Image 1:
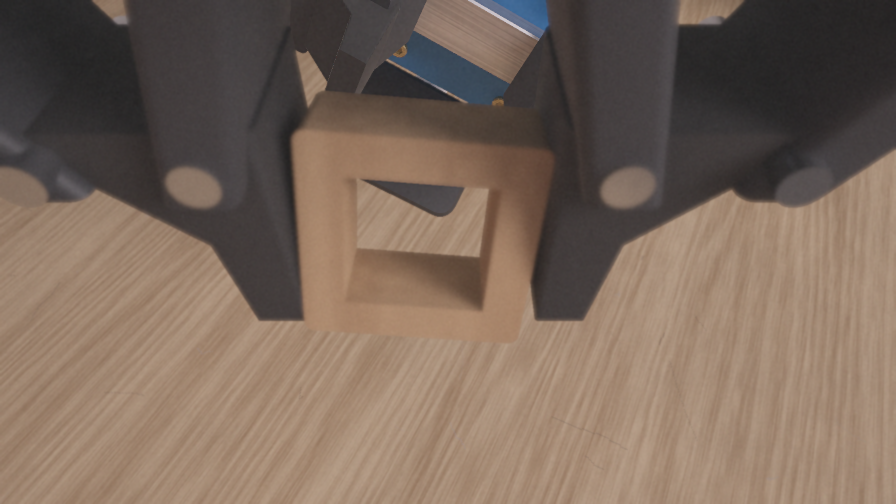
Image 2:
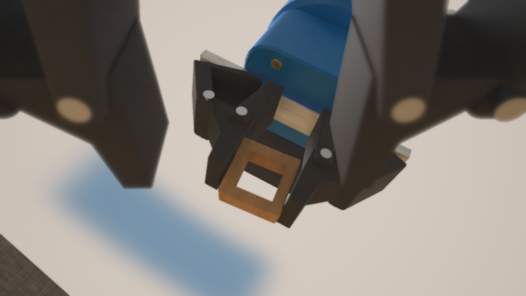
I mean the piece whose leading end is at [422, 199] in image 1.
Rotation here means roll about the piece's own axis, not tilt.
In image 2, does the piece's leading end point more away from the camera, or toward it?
toward

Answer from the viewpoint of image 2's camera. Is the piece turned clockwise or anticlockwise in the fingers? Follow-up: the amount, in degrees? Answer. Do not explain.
anticlockwise, 5°

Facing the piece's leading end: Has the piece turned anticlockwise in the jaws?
yes

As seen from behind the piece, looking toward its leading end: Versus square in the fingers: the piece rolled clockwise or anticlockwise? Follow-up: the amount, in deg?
clockwise, 5°

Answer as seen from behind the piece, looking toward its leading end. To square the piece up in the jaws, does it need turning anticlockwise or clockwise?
anticlockwise
